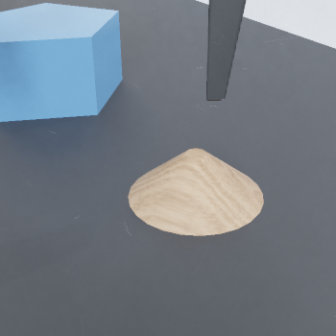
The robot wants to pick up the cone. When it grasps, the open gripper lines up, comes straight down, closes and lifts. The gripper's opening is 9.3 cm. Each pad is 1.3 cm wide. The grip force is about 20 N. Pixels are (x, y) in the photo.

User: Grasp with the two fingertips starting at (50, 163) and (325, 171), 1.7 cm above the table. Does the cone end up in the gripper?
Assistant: No
